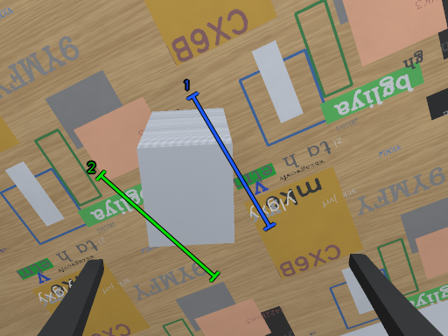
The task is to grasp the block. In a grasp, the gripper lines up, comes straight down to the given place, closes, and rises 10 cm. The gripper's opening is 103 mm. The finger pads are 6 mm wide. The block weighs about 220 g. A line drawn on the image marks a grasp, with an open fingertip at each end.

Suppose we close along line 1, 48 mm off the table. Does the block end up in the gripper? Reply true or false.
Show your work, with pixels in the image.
Open fingertips: (192, 96) and (269, 226)
Way in: clear.
The fingers overlap it by 25 mm from their tips.
They meet a corner or a slope.
That's too steep for friction to hold.
Answer: false
